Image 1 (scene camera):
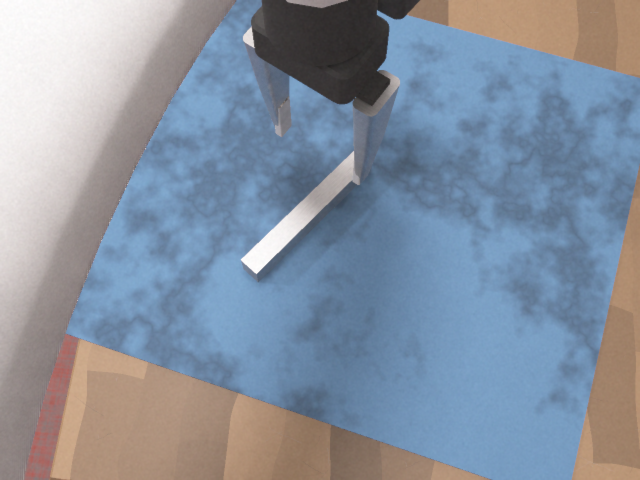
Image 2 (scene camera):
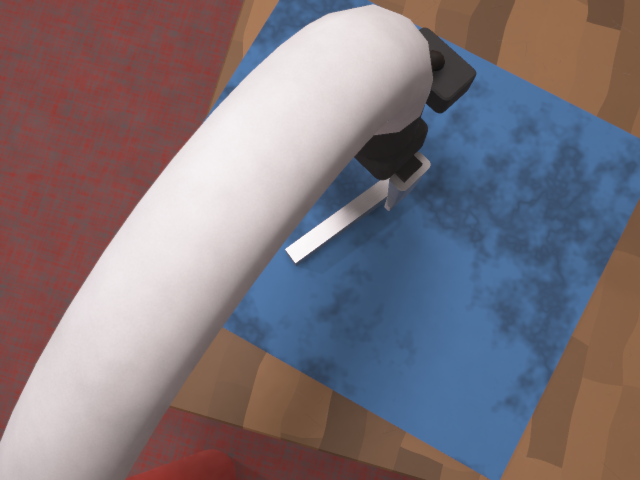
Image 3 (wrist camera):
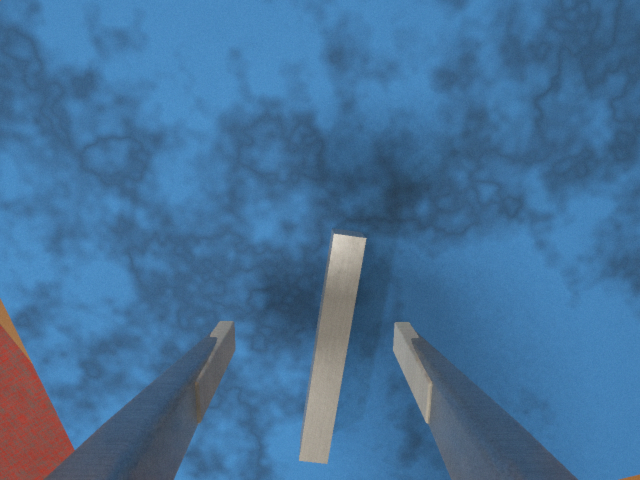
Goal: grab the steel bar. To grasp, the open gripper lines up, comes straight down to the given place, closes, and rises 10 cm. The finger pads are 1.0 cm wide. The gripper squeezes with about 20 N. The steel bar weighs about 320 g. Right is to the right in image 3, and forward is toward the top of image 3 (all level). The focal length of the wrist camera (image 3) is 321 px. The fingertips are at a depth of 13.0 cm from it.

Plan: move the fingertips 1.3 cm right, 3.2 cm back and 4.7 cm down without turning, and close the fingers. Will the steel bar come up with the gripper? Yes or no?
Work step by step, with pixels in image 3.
Open fingertips: (281, 348) and (393, 349)
Their height above the table: 0.8 cm
Way in: clear.
The fingers overlap it by 1.2 cm from their tips.
Width at the pads: 1.6 cm
Once gripped, the pads press on it head-on.
Weight: about 320 g
Center of mass: (329, 347), 0.2 cm horizontally from the middle of where it's gripped
The pads can hold that.
Answer: Yes

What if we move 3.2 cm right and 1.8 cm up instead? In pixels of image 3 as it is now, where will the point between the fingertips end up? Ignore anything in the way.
(405, 359)

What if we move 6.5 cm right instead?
(475, 335)

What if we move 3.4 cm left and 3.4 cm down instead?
(248, 304)

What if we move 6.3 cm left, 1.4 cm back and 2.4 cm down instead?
(184, 340)

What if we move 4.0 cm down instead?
(315, 300)

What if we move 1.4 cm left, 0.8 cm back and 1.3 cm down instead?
(283, 338)
